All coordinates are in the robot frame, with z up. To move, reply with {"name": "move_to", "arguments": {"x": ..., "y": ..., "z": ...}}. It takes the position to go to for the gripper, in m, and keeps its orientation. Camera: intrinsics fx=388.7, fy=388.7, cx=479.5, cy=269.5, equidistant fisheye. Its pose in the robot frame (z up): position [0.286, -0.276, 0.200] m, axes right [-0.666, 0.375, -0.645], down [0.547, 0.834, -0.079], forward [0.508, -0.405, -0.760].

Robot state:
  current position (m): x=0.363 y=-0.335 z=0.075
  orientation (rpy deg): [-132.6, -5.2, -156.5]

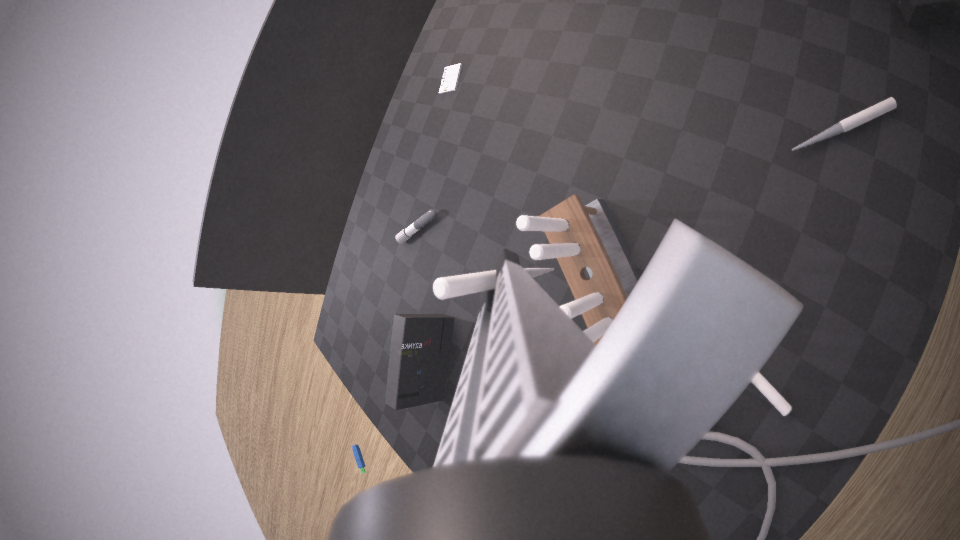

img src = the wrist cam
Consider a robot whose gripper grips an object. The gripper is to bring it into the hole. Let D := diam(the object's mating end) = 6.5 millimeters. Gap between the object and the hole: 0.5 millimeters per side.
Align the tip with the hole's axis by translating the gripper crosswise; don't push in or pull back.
{"name": "move_to", "arguments": {"x": 0.357, "y": -0.326, "z": 0.074}}
